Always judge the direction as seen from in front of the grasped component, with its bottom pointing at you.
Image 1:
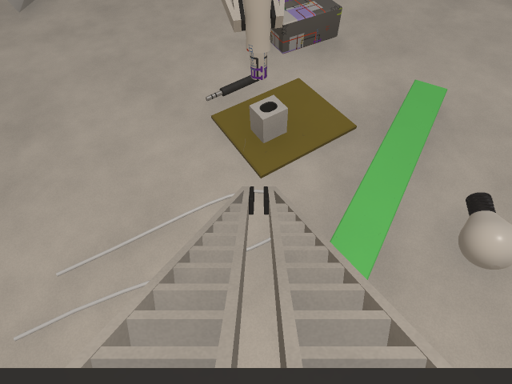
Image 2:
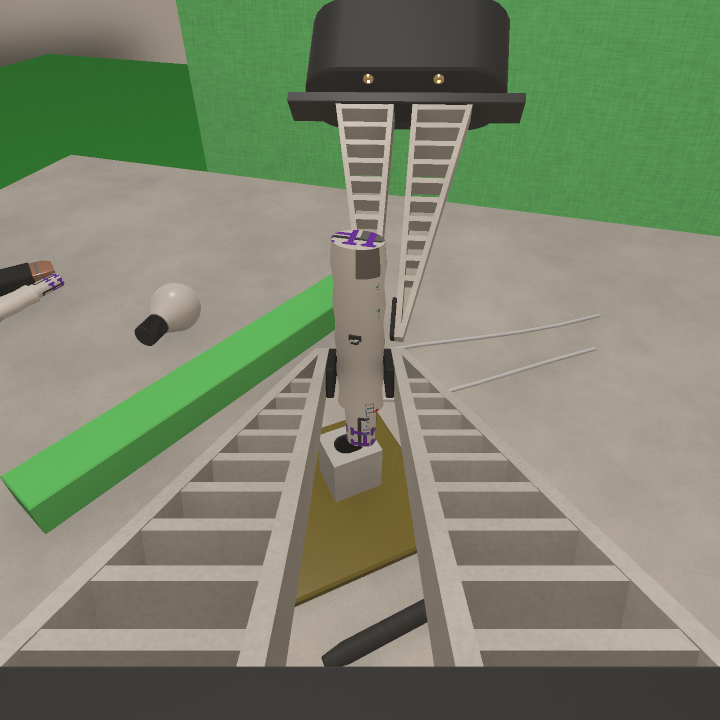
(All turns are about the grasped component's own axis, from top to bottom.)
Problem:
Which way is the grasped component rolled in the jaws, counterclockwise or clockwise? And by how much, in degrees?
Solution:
Counterclockwise, 14 deg
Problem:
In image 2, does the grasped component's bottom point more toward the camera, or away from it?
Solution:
Away
